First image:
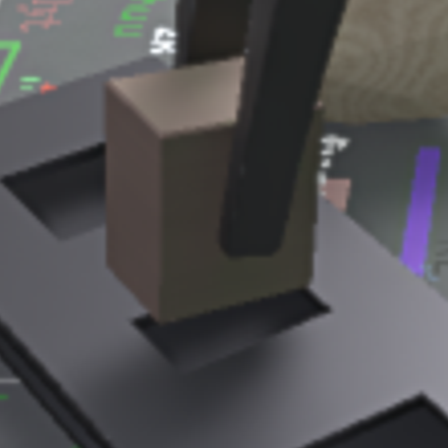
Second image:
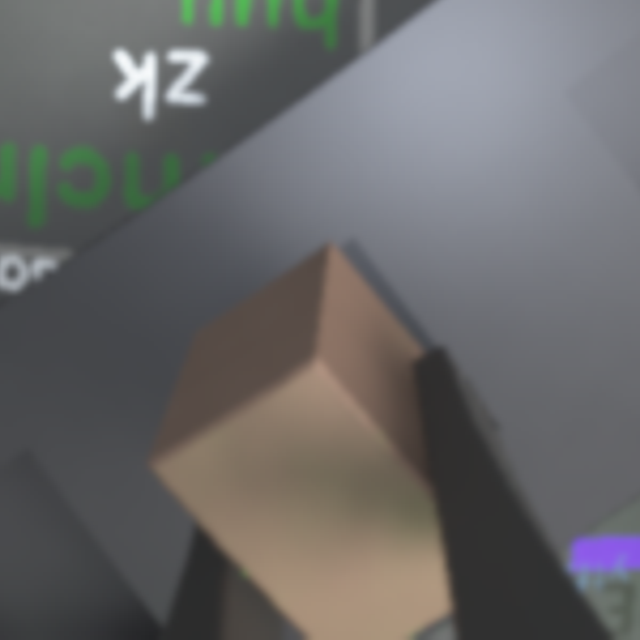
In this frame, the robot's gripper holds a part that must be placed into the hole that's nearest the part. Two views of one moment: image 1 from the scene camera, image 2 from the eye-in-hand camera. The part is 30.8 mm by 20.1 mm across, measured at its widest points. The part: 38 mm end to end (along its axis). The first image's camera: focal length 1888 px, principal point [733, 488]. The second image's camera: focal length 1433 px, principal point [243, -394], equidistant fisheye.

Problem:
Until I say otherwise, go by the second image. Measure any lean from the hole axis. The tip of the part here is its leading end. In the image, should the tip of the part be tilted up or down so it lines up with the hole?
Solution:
down
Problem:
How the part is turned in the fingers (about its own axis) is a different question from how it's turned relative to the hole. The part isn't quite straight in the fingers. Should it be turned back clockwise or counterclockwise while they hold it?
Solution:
It should be turned back clockwise, 7 degrees.
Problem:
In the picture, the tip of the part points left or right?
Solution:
left
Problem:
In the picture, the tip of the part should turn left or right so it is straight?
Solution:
right
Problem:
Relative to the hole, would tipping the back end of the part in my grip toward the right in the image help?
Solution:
No
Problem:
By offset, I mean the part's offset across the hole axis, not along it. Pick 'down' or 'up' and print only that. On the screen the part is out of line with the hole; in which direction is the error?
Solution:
up
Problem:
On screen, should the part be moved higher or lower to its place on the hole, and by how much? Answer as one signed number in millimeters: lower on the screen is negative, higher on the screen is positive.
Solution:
-2.3 mm
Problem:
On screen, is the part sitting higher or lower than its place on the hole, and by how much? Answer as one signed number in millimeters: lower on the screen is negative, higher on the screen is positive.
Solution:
+2.3 mm
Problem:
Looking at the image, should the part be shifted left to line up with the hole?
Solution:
No
